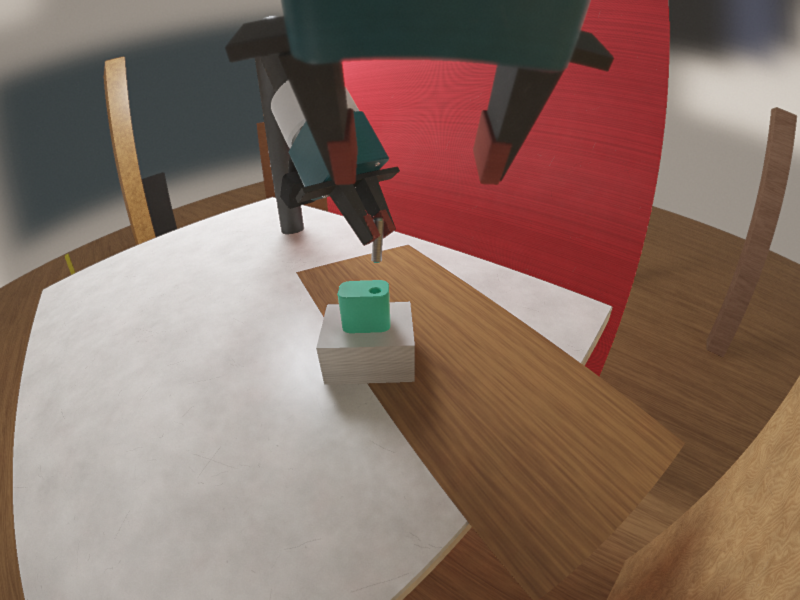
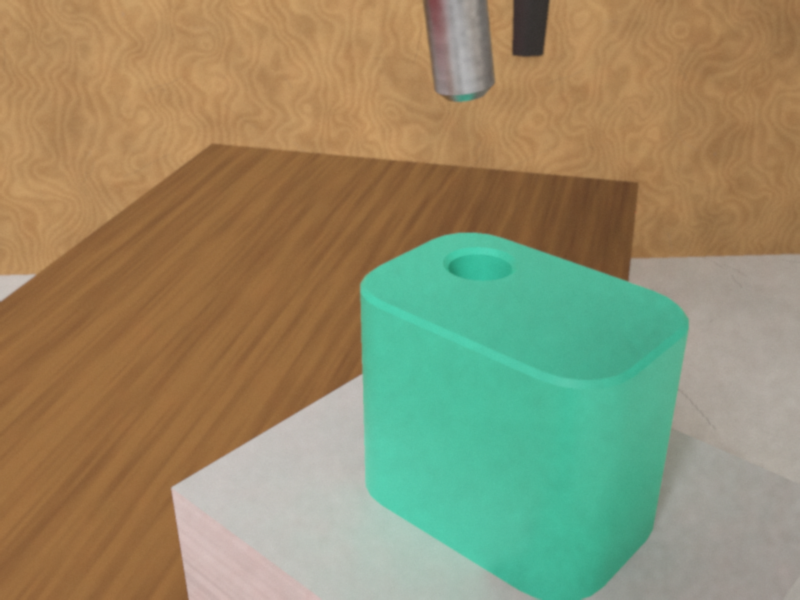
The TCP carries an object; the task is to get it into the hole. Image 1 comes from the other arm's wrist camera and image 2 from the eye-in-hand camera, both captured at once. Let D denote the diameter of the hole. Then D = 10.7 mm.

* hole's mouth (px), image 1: [375, 290]
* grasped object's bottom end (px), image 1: [376, 261]
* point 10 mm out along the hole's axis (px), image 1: [374, 281]
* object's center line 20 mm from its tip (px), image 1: [377, 240]
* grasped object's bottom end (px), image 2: [465, 95]
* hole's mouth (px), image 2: [480, 263]
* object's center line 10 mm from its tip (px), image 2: [458, 28]
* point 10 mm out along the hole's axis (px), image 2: [482, 207]
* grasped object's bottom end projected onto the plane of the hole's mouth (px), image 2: [459, 262]
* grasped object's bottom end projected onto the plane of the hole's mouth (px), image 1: [378, 289]
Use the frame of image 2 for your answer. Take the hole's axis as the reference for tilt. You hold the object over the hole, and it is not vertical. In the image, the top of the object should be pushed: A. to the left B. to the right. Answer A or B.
B
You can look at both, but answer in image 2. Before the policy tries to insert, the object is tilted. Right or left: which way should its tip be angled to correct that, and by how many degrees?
Left, 8 degrees
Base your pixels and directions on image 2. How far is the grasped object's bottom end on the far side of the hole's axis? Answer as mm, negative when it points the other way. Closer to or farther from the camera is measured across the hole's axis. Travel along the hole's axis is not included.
0
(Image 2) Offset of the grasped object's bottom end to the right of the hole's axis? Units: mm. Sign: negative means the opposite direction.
-3
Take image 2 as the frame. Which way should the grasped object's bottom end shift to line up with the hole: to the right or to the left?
right
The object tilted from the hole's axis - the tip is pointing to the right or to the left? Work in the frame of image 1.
left
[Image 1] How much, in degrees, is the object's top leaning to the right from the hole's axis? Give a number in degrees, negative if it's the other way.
7
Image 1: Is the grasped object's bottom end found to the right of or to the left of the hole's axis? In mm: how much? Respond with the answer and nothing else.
3 mm right
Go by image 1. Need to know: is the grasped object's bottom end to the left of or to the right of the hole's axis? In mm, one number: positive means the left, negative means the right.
-3
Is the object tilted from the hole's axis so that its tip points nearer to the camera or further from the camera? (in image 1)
nearer
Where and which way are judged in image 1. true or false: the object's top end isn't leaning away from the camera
false
